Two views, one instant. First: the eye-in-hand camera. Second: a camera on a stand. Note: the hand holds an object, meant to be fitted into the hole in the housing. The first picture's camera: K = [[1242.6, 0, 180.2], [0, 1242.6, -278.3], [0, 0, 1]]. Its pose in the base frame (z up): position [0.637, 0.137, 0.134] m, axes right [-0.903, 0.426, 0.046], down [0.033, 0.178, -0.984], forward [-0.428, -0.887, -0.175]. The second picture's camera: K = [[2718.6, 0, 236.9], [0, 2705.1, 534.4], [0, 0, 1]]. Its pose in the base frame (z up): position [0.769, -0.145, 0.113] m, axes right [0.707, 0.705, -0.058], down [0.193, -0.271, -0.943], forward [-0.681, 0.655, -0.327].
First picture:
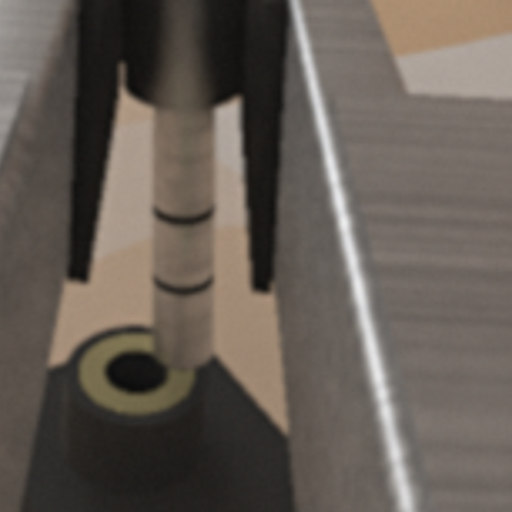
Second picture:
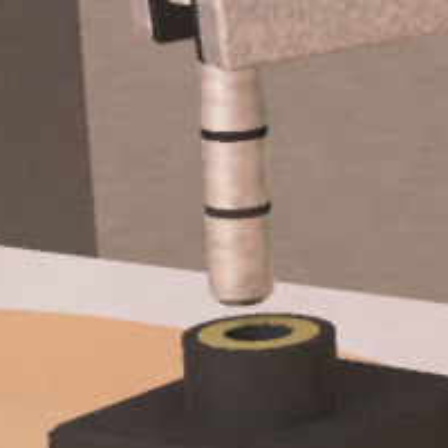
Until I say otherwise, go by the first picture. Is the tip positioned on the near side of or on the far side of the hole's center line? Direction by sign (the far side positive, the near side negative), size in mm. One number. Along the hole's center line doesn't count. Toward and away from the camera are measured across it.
-0.1
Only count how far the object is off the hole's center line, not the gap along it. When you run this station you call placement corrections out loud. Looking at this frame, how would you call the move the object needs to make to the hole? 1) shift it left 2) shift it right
1
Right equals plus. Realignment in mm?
-4.7 mm
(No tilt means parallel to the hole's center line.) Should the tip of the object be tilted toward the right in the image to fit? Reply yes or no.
no
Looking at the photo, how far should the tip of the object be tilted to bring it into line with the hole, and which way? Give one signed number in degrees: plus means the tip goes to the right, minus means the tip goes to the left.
-2°
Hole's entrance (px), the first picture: (136, 372)
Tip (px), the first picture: (183, 355)
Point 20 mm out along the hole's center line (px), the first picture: (144, 193)
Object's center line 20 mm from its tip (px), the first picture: (183, 175)
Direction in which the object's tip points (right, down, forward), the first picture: [0.00, 0.99, 0.17]
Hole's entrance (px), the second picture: (258, 332)
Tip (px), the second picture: (242, 300)
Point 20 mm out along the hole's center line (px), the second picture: (246, 127)
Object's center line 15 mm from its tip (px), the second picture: (235, 149)
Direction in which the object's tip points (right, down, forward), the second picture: [0.05, 0.93, 0.37]
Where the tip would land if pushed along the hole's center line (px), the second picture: (243, 321)
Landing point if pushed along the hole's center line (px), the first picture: (182, 375)
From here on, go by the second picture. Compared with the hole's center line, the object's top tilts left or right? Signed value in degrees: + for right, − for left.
+1
